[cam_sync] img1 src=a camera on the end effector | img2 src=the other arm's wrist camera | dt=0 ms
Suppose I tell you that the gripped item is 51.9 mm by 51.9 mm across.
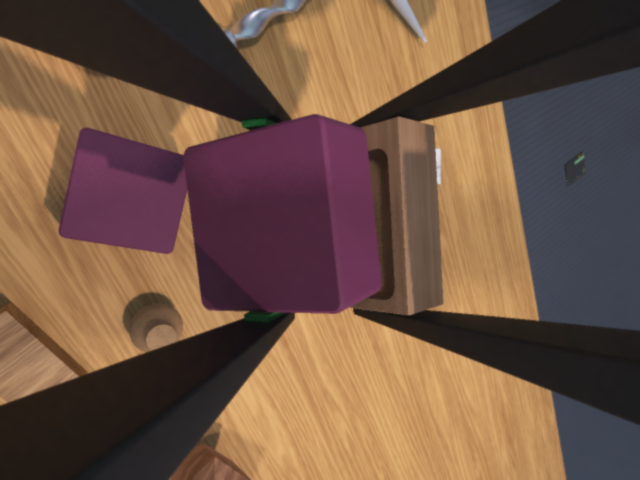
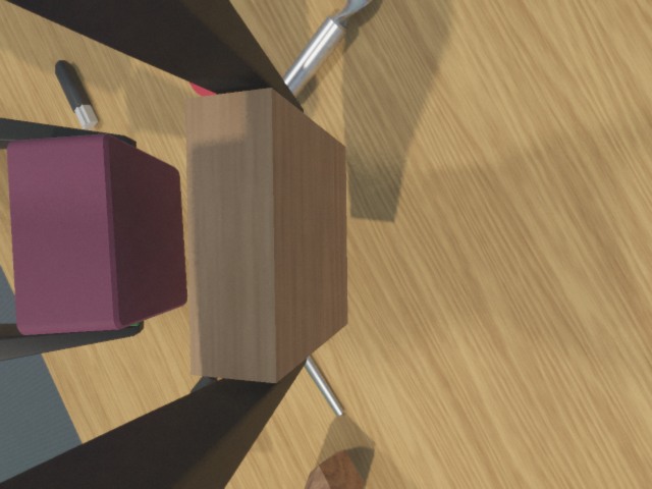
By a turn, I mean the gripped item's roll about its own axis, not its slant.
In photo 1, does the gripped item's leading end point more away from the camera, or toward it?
Away
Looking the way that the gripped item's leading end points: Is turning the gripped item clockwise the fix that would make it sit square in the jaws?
Yes
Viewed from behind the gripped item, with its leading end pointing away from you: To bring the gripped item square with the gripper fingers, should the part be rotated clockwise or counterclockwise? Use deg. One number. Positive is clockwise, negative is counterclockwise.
5
